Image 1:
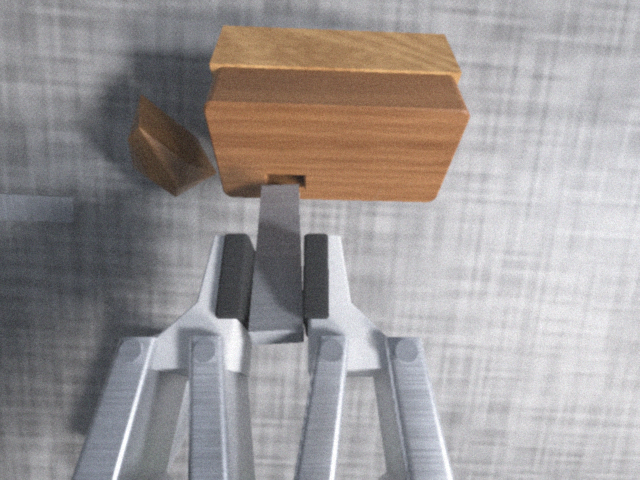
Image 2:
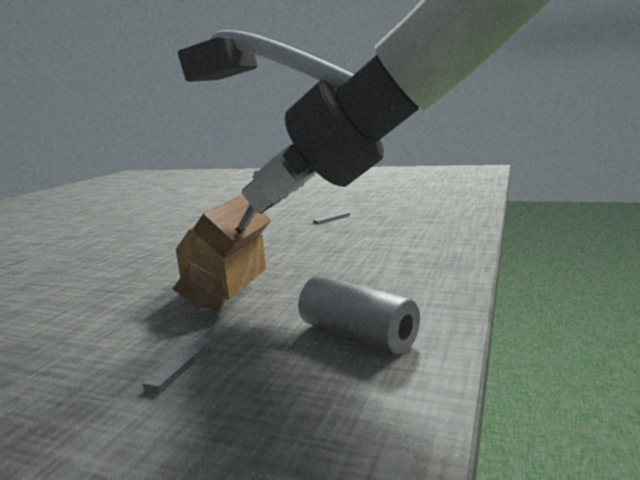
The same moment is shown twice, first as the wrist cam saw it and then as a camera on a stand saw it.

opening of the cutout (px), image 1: (285, 182)
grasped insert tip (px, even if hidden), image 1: (280, 190)
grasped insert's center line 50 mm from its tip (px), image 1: (277, 321)
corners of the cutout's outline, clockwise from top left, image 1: (266, 175), (303, 176), (303, 188), (267, 187)
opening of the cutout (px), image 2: (240, 229)
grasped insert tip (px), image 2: (242, 227)
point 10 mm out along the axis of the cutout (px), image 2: (246, 220)
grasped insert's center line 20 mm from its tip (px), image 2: (252, 208)
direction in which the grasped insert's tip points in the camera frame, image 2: [-0.49, 0.79, 0.36]
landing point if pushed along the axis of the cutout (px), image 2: (240, 230)
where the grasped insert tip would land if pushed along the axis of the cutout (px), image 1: (281, 183)
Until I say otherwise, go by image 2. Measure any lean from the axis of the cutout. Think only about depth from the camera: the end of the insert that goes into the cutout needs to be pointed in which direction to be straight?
Away from the camera
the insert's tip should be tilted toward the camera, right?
no
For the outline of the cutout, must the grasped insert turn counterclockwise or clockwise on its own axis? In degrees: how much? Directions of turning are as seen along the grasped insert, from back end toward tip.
clockwise, 2°
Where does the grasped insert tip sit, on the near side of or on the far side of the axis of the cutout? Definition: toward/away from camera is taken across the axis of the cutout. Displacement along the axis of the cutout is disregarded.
near side
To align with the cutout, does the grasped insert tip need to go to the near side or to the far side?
far side
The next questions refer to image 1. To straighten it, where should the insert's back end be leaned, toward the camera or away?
It should be leaned away from the camera.
